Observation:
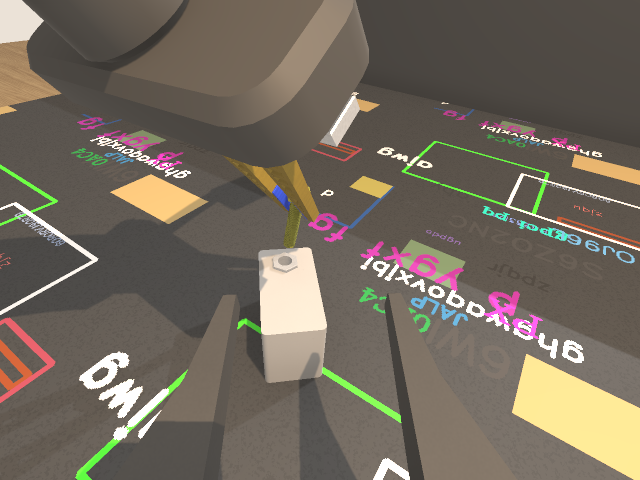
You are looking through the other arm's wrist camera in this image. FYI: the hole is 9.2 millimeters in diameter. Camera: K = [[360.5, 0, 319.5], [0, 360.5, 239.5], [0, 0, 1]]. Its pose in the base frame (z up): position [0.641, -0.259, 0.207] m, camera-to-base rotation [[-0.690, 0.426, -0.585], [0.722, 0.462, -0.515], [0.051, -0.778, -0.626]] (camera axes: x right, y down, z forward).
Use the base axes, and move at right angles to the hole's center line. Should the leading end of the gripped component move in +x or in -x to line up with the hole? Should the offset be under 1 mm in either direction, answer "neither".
+x
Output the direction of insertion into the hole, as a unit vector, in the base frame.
[0.00, 0.00, -1.00]
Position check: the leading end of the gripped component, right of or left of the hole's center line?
Right
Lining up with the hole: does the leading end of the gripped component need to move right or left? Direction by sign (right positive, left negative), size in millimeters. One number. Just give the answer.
-3
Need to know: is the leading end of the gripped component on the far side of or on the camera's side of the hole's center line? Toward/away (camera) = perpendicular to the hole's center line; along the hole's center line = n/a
Far side
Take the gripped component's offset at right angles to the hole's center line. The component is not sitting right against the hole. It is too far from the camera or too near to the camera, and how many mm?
Too far from the camera, by 10 mm.
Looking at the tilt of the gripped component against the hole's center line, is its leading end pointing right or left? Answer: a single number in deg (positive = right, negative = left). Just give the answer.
-8
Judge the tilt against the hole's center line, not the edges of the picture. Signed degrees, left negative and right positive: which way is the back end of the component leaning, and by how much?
+8°
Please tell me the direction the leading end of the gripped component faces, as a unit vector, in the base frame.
[0.00, -0.19, -0.98]
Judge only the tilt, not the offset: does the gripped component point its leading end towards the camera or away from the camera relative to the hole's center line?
Away
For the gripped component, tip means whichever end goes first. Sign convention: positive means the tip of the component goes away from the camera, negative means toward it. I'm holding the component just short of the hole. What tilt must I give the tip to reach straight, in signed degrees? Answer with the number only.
-8
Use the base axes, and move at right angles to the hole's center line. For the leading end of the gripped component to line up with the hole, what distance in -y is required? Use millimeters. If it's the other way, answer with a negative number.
-6
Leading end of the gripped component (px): (289, 244)
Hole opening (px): (285, 260)
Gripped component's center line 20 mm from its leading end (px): (293, 222)
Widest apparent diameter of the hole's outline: 14 px
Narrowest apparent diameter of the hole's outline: 10 px
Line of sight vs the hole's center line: 48°
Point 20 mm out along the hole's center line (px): (284, 236)
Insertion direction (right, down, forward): [-0.05, 0.78, 0.63]
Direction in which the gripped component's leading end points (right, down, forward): [-0.19, 0.67, 0.71]
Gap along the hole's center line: 6 mm
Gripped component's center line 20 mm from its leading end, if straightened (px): (289, 219)
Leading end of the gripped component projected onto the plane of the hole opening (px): (289, 250)
